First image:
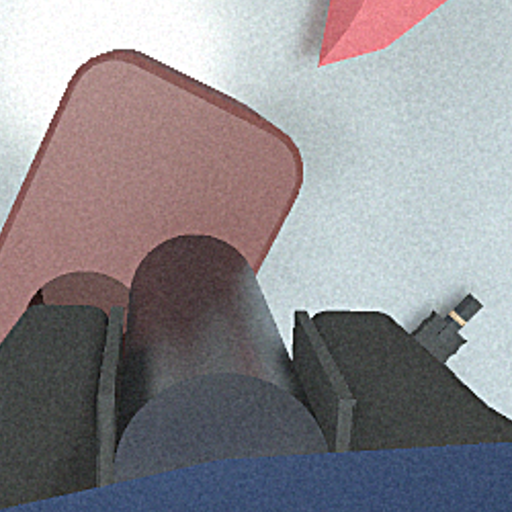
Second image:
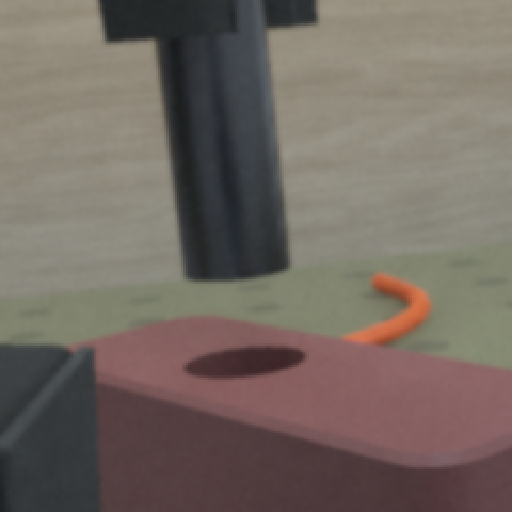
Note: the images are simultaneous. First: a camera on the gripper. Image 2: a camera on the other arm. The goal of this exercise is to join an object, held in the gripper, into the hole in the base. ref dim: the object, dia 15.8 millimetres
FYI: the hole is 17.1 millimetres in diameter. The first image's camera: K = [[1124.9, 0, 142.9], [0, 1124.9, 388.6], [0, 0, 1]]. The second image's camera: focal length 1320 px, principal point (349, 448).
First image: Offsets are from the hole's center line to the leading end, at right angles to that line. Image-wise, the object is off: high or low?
High

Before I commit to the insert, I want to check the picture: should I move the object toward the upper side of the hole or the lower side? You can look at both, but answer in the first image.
Move it toward the lower side in the picture.

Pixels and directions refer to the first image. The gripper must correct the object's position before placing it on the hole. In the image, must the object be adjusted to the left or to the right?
To the left

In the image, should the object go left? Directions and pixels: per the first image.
Yes
